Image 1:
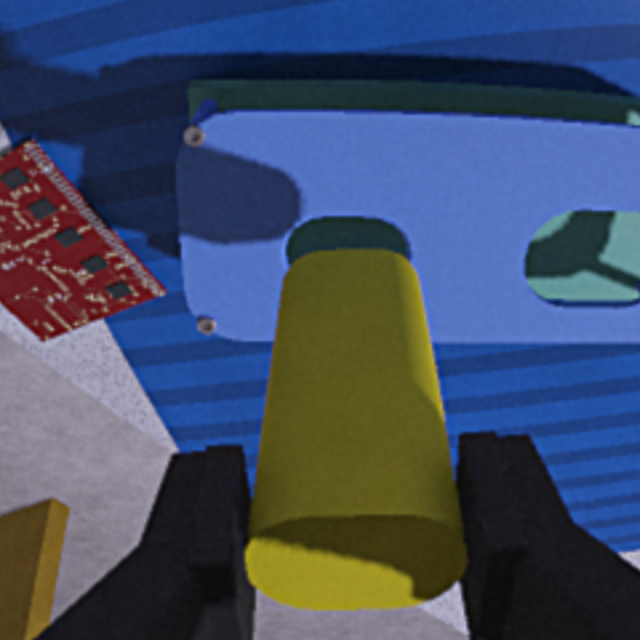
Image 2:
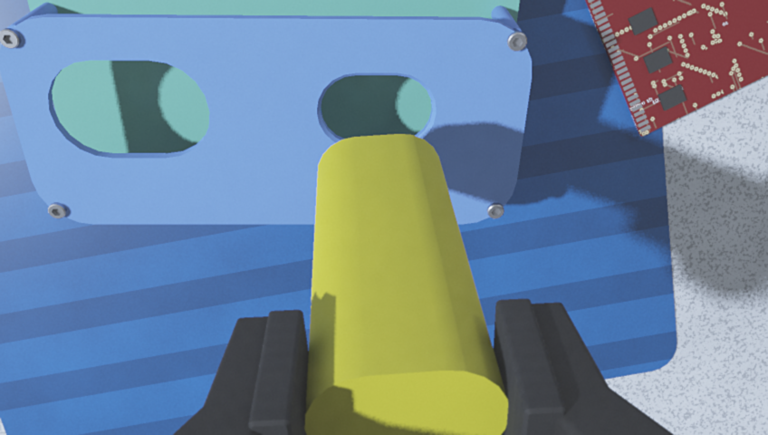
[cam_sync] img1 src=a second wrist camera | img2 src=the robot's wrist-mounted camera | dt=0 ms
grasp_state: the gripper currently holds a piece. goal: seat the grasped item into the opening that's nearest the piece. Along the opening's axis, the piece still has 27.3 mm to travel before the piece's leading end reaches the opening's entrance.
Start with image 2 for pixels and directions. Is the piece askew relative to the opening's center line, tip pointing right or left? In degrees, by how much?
left, 2°
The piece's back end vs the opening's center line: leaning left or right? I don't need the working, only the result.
right
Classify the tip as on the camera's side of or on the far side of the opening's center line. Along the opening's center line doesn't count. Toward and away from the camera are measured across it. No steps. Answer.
far side
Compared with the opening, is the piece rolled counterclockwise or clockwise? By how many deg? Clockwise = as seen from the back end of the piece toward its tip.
counterclockwise, 4°
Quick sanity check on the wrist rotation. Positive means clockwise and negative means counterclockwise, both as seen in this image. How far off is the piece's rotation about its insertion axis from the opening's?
-4°
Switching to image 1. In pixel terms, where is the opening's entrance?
(346, 255)
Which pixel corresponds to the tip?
(350, 290)
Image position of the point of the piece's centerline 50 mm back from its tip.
(353, 433)
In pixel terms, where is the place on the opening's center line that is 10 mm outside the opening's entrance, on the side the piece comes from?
(347, 273)
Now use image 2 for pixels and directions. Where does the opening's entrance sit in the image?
(376, 112)
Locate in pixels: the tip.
(379, 172)
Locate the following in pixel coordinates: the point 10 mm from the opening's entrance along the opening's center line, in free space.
(377, 126)
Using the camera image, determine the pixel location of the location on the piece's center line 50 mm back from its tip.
(393, 298)
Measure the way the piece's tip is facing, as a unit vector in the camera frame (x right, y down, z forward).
[-0.05, -0.52, 0.85]
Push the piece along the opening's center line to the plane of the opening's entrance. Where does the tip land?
(376, 126)
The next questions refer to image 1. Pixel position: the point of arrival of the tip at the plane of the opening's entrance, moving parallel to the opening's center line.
(346, 239)
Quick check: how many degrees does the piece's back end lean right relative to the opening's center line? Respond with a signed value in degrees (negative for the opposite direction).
-2
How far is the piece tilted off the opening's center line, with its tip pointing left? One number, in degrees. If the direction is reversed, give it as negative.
-2
